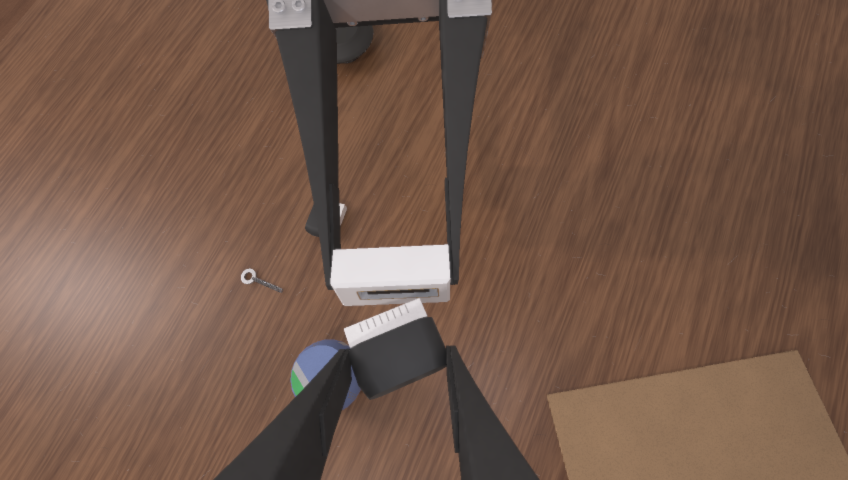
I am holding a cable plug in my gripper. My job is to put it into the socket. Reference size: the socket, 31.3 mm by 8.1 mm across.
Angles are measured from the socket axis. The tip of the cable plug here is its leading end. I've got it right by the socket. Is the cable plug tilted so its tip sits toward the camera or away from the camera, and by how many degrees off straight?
Tip toward the camera, 2°
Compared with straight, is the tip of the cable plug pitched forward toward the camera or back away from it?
The tip is pitched forward toward the camera.
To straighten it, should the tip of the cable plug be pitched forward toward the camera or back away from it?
The tip should be pitched back away from the camera.
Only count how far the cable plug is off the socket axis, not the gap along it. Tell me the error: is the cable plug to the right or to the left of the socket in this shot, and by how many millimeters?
To the left, 5.9 millimeters
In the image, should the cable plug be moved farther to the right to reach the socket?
Yes
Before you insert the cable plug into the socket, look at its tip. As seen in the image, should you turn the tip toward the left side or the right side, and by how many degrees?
The right side, 22 degrees
